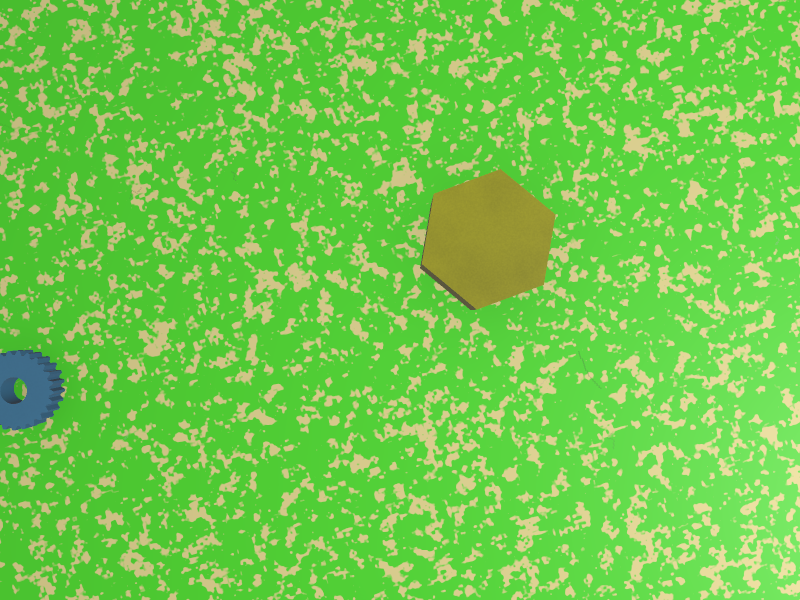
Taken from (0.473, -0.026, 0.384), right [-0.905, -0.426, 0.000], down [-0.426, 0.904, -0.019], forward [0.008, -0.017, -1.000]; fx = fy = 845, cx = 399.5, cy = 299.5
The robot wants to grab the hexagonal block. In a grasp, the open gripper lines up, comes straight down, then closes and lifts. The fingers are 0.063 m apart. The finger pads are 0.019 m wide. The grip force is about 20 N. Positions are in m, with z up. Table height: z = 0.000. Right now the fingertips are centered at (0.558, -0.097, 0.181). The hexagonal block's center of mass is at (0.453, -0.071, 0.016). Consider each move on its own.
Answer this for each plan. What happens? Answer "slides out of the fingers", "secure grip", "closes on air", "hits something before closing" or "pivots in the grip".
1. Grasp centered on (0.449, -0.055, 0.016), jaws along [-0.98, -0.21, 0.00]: secure grip
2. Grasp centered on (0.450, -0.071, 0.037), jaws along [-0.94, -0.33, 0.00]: closes on air
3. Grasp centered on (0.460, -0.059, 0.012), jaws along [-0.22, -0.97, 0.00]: hits something before closing
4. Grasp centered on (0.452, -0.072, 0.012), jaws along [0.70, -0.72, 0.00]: secure grip
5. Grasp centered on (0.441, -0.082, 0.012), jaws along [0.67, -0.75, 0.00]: secure grip
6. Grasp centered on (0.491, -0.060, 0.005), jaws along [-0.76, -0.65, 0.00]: hits something before closing
